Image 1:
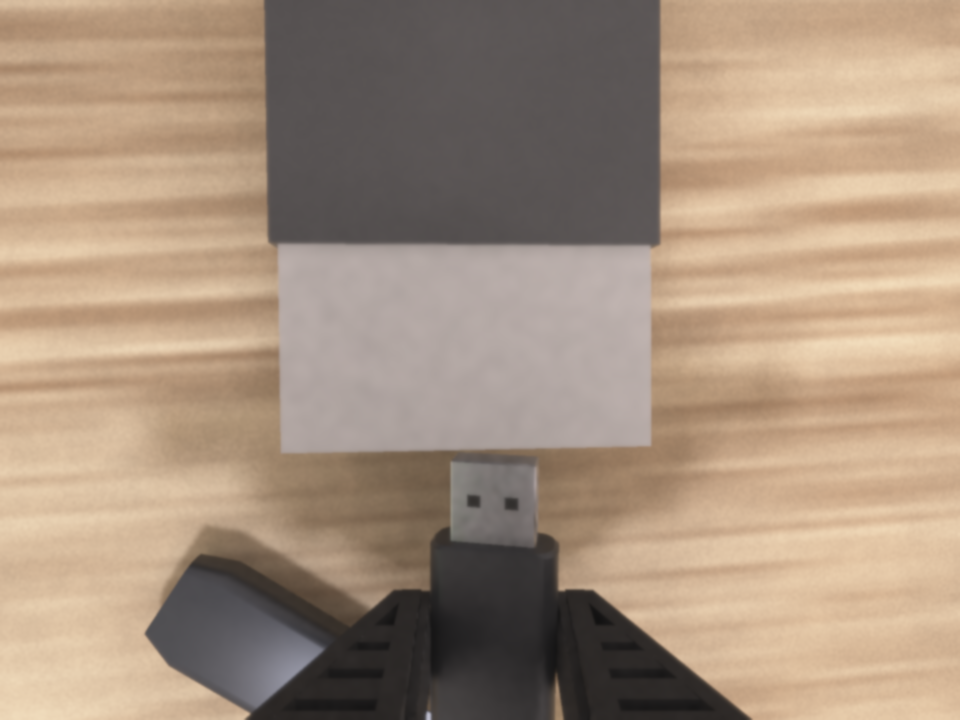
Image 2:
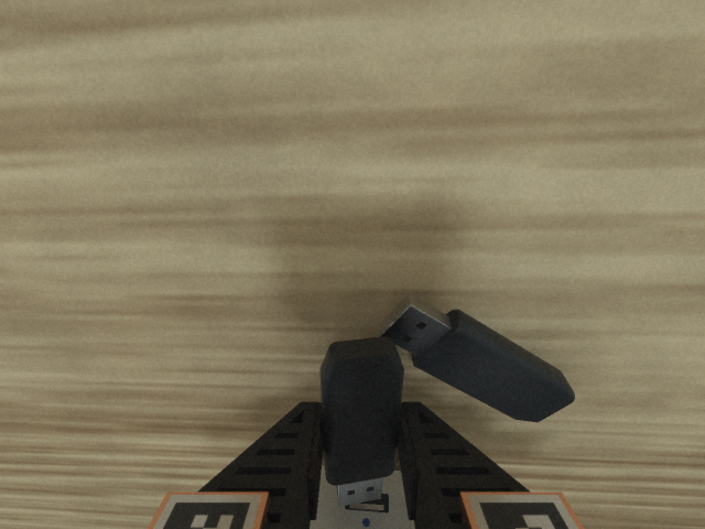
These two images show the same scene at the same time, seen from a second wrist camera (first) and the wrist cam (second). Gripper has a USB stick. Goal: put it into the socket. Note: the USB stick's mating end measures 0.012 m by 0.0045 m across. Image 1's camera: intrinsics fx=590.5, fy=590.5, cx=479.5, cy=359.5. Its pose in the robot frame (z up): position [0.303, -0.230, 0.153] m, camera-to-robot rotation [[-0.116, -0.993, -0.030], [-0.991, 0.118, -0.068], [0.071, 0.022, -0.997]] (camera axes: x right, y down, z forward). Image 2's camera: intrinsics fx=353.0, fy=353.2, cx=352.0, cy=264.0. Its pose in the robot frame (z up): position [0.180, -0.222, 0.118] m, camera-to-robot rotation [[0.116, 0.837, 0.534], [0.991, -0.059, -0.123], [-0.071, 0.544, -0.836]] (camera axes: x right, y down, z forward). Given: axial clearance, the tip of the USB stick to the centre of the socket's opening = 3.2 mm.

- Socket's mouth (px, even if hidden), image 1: [479, 435]
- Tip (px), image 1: [495, 458]
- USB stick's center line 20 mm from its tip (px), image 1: [494, 591]
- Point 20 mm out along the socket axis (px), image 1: [480, 576]
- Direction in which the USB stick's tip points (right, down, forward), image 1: [0.01, -0.99, -0.12]
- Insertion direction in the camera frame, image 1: [-0.01, -1.00, -0.02]
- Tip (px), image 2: [358, 494]
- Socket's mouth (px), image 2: [366, 501]
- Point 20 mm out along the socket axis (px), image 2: [368, 464]
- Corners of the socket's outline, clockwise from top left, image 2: [346, 490], [388, 493], [388, 512], [344, 509]
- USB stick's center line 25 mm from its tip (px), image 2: [360, 435]
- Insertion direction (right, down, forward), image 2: [0.01, 0.84, 0.54]
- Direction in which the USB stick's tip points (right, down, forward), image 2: [-0.01, 0.89, 0.46]
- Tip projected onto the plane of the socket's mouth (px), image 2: [358, 500]
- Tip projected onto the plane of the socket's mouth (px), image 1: [495, 435]
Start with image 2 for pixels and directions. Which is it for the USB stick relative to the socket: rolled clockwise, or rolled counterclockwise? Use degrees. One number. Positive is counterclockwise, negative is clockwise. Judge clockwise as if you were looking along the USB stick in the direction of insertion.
14
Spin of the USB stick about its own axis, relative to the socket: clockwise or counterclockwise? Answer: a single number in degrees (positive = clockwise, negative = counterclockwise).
-14
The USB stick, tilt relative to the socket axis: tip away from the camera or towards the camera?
Towards
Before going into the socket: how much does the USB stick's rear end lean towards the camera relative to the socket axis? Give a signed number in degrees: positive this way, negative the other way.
-6
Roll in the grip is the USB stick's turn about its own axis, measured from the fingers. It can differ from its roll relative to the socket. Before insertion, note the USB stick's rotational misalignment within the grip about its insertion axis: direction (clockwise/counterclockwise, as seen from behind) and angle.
Counterclockwise, 10°
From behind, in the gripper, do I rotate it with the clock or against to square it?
with
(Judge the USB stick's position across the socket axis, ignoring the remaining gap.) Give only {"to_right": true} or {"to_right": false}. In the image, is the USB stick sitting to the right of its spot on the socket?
{"to_right": false}
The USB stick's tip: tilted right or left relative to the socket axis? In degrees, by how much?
1 degree left
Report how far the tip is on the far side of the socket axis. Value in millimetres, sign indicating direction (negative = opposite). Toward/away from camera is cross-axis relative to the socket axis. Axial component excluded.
0.2
